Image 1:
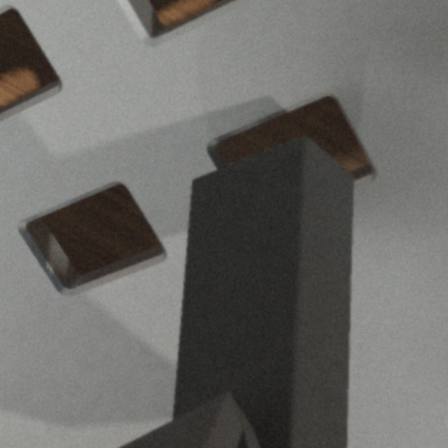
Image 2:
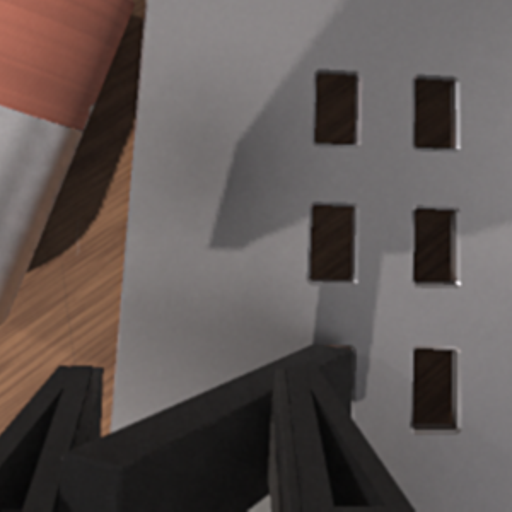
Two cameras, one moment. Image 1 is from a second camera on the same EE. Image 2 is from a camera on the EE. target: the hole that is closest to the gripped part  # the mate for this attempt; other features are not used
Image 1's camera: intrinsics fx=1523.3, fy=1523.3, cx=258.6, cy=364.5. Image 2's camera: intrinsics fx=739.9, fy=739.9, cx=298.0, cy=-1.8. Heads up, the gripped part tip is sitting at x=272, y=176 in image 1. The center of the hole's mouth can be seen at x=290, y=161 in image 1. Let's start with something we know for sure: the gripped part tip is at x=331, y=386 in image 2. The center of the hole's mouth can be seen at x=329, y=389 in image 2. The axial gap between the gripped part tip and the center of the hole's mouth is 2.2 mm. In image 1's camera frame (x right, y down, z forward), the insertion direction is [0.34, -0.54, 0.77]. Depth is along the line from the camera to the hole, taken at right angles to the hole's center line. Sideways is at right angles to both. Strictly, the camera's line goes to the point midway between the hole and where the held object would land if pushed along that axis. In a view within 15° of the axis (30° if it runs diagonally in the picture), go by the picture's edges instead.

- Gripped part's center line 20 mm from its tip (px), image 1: x=261, y=380
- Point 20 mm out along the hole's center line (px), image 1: x=207, y=273
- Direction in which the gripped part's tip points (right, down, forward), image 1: [0.05, -0.89, 0.45]
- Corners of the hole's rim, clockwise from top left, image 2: x=307, y=348, x=353, y=348, x=351, y=431, x=304, y=431
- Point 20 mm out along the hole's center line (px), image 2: x=352, y=432
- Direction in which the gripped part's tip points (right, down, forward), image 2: [0.43, 0.23, 0.88]
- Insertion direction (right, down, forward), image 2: [-0.12, 0.20, 0.97]
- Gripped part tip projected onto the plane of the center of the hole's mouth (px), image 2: x=329, y=382
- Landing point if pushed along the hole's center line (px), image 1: x=280, y=165

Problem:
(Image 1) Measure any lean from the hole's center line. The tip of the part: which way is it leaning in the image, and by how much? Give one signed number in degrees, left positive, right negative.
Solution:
27.7°

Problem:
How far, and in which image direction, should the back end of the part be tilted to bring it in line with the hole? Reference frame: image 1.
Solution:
27.7° to the left

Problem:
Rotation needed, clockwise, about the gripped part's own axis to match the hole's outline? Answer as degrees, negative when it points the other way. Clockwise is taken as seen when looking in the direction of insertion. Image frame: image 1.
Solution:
0.0

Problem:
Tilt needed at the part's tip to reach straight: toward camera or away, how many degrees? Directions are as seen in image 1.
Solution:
Away, 17.4°

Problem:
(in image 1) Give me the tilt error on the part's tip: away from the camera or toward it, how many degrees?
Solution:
Toward the camera, 17.4°

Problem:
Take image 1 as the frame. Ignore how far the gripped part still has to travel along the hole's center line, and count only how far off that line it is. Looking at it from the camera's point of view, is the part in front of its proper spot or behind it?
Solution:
behind

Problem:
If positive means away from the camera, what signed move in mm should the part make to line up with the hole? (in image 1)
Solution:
-1.0 mm

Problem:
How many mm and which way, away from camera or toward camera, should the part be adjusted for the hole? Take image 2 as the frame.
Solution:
0.9 mm away from the camera.

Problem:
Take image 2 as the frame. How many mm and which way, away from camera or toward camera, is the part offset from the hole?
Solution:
0.9 mm toward the camera.
